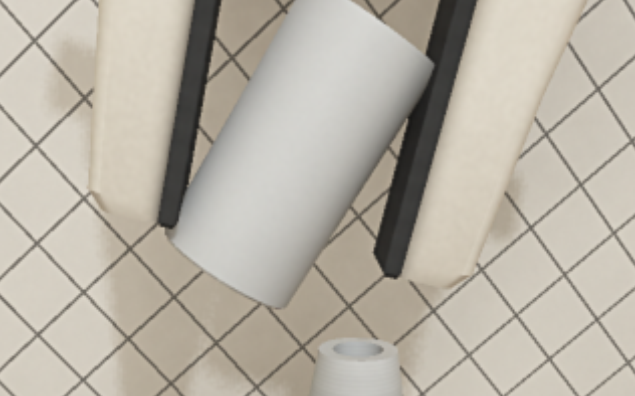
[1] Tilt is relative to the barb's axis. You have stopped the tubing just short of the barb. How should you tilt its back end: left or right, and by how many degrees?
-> Left, 32°
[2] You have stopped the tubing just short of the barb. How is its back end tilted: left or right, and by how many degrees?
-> Right, 32°
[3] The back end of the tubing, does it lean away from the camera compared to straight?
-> Yes
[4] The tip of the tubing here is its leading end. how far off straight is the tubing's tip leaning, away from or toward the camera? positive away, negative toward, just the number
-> -3°
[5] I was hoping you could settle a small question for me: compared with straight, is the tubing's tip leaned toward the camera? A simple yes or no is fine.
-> Yes
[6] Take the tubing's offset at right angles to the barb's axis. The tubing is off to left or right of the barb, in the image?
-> Left
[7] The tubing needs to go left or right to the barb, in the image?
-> Right
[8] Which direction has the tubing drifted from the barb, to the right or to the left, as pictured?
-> It has drifted to the left.
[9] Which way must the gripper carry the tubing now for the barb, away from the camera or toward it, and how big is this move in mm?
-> Away from the camera, 1.5 mm.
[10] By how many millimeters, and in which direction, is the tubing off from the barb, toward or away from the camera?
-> 1.5 mm toward the camera
